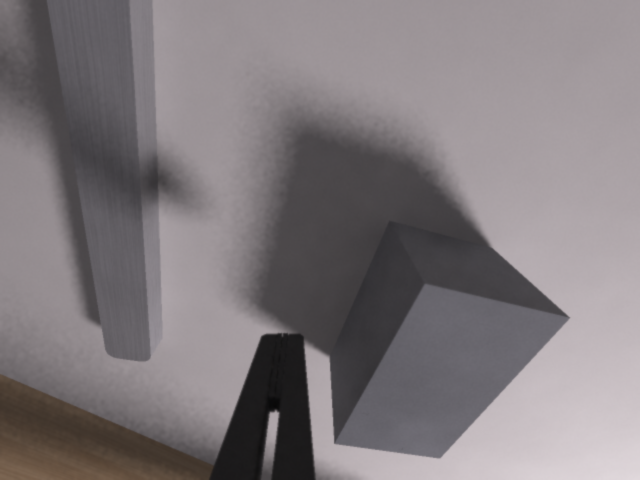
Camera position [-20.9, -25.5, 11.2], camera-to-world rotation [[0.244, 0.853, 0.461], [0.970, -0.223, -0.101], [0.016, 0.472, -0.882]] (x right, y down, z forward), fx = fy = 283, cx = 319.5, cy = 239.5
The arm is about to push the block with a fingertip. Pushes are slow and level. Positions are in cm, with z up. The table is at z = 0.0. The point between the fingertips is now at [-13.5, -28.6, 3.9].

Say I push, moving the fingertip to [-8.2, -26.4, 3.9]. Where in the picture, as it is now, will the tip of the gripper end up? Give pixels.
[367, 414]

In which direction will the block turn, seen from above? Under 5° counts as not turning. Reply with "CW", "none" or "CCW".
CCW

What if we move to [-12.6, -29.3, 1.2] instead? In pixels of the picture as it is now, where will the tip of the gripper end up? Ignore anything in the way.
[280, 309]

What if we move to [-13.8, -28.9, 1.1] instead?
[280, 286]

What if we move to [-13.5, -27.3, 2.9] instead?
[316, 313]

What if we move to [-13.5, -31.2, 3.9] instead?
[215, 352]
